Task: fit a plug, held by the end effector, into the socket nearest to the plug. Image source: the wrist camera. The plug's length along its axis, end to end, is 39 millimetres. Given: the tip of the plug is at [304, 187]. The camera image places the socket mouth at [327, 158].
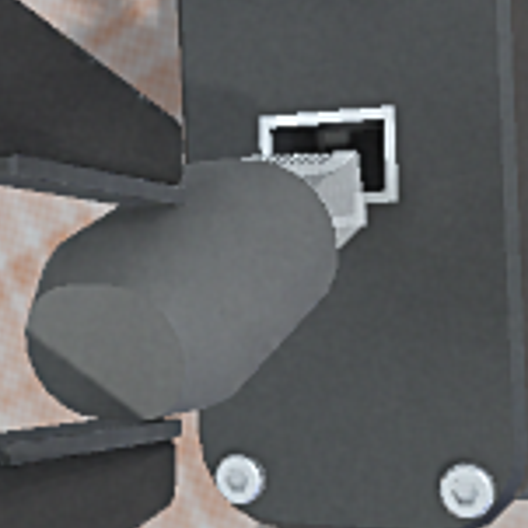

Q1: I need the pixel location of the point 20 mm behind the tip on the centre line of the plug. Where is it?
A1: [216, 259]
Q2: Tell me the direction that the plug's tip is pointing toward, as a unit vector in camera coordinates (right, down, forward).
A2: [0.38, -0.34, 0.86]
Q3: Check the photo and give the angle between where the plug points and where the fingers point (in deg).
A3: 23
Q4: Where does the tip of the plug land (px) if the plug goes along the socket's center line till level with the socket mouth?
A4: [326, 187]
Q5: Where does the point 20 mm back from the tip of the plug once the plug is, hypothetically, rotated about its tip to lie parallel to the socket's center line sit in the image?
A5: [208, 187]
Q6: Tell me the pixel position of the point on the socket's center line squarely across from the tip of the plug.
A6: [305, 157]
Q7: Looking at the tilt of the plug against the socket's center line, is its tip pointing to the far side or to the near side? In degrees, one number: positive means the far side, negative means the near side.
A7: 1
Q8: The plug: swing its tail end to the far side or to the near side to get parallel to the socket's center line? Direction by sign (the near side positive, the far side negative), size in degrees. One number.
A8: -1
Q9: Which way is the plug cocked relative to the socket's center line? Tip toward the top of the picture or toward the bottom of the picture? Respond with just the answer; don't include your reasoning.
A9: up
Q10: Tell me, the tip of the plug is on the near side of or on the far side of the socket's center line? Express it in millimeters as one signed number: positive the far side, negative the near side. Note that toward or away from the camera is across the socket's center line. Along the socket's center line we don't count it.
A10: 0.0
